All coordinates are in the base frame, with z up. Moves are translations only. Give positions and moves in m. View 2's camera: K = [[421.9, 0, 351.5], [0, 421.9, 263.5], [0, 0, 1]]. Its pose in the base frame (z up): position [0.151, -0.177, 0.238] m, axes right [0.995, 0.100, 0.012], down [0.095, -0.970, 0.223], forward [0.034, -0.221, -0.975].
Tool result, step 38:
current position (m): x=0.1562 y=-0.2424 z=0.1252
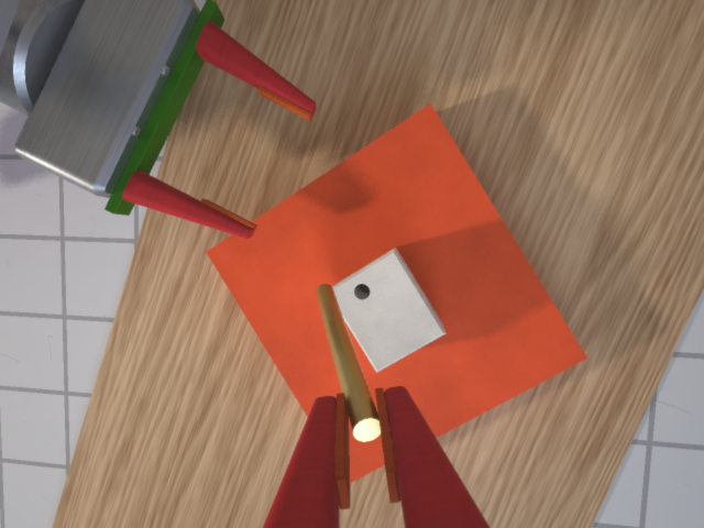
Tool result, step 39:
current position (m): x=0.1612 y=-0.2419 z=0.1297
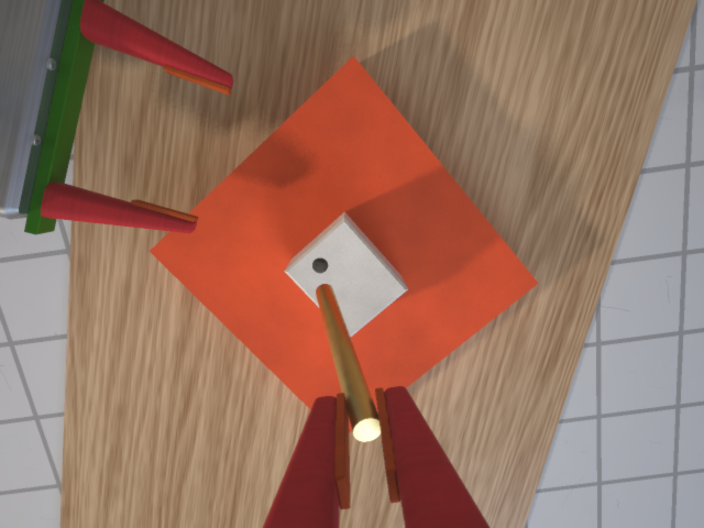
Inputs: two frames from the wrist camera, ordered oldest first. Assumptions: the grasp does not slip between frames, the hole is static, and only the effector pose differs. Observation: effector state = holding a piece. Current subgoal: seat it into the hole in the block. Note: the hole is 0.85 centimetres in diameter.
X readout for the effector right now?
0.1612

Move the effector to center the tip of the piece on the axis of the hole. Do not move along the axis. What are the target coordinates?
x=0.1565 y=-0.2411 z=0.1297
